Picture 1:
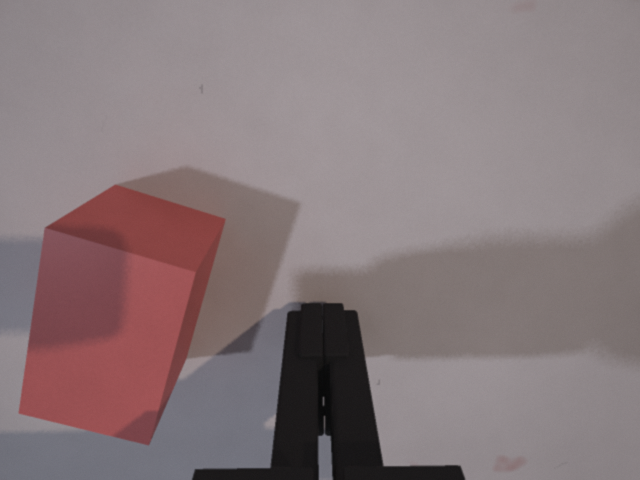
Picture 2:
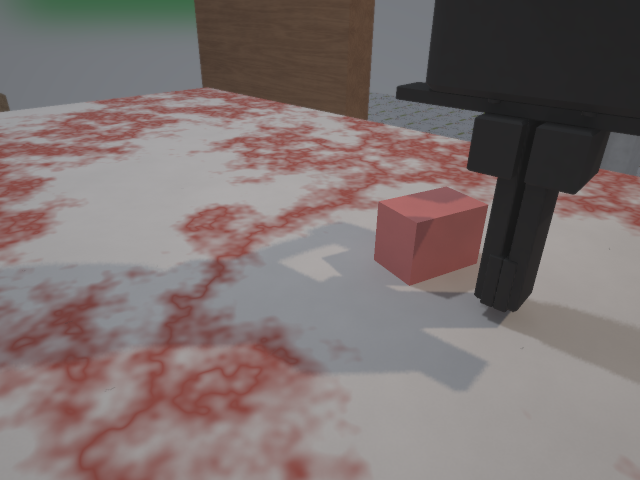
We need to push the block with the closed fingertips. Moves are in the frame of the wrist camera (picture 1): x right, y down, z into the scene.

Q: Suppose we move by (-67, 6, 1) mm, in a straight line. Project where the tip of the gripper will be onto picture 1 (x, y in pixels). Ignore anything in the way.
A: (99, 357)

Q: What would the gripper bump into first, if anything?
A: The block

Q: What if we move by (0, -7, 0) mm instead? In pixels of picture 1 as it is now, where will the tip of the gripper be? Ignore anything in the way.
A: (324, 316)
